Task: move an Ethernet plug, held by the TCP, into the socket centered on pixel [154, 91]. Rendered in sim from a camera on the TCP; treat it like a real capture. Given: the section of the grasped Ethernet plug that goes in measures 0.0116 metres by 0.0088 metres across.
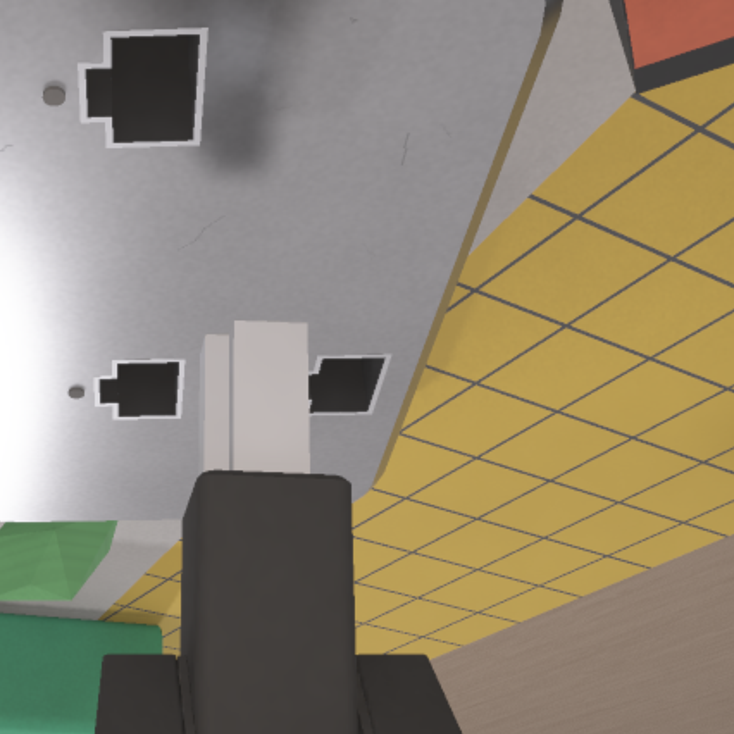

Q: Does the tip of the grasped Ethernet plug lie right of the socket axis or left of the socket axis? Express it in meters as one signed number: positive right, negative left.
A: 0.008

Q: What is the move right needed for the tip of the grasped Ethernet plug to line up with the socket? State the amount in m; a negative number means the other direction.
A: -0.008

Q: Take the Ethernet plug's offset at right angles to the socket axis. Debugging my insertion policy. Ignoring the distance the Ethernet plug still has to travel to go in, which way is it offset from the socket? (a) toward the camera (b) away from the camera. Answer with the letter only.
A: b

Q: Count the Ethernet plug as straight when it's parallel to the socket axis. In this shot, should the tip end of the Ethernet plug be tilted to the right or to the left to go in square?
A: It should be tilted to the left.

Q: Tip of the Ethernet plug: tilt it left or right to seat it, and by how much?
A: Left by 4°

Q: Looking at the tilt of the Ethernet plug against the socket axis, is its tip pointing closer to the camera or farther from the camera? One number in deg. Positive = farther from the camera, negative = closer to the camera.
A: -10

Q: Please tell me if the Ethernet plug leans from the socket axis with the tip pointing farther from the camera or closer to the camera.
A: closer

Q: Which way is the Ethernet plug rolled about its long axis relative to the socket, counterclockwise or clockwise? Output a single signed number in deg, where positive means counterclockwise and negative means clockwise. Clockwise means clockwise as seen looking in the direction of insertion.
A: -3

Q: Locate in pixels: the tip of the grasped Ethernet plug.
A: [260, 344]

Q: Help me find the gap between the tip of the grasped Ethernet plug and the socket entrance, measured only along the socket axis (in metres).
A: 0.014 m

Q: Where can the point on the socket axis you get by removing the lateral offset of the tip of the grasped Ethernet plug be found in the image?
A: [159, 214]

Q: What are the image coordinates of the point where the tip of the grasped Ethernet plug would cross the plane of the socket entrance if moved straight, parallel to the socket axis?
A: [251, 231]

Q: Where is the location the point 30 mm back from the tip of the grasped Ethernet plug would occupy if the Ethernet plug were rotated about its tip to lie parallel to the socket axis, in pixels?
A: [286, 646]
